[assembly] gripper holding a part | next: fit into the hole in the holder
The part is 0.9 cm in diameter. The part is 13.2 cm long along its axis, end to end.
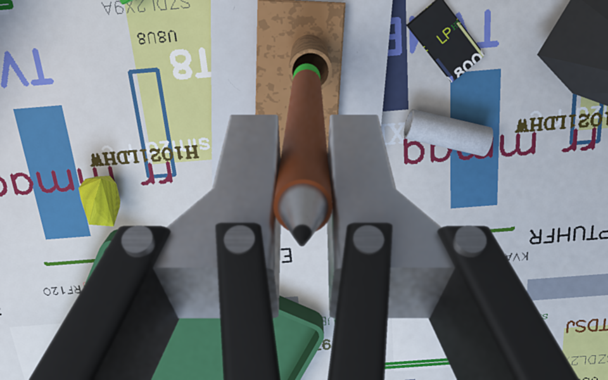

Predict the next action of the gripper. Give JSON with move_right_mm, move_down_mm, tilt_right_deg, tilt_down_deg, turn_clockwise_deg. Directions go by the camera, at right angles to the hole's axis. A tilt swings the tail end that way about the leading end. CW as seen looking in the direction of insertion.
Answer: {"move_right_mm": 1.4, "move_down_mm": 0.6, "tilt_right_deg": 1, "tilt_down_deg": 0, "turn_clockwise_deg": 0}
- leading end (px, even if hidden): (306, 76)
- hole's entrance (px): (310, 71)
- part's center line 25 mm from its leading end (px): (306, 90)
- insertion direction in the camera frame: [0.00, -0.34, 0.94]
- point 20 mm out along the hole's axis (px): (310, 81)
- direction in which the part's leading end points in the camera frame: [0.01, -0.34, 0.94]
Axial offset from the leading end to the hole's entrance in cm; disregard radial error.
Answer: Hard to tell when looking along the axis: probably 0.60 to 3.00 cm. A look from the side would settle it.
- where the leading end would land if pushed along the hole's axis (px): (306, 69)
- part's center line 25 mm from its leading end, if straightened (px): (307, 91)
